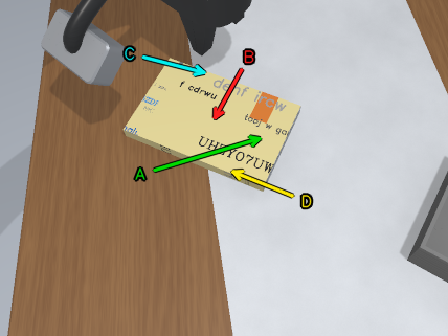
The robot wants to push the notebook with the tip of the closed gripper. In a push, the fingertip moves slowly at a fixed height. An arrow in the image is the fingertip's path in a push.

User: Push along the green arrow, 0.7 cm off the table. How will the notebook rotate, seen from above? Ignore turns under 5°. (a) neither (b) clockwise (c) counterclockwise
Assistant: c
